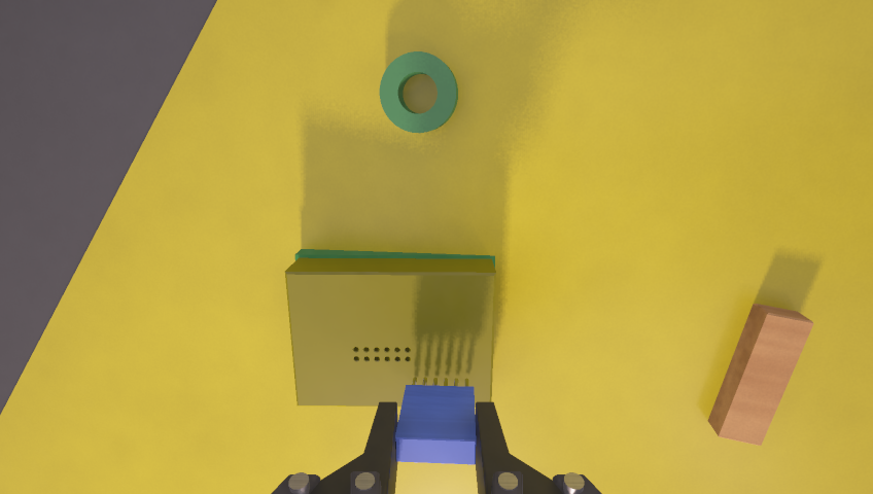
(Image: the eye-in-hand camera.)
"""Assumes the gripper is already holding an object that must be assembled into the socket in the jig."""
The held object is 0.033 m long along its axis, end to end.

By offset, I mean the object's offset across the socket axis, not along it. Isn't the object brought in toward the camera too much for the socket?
No
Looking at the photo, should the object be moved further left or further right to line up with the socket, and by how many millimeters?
Further left, 21.1 mm
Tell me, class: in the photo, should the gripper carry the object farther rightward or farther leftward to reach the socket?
It should carry it farther leftward.
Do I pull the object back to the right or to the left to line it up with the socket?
left
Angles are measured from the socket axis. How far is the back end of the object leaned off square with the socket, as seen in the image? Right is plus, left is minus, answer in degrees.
-2°
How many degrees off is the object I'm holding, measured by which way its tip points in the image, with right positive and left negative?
2°
